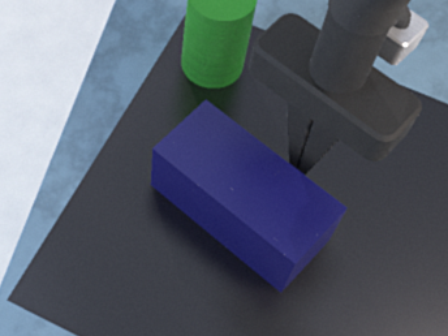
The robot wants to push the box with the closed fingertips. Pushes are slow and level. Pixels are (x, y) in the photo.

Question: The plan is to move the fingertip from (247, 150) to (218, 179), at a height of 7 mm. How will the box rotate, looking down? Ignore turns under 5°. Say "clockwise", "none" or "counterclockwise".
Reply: counterclockwise
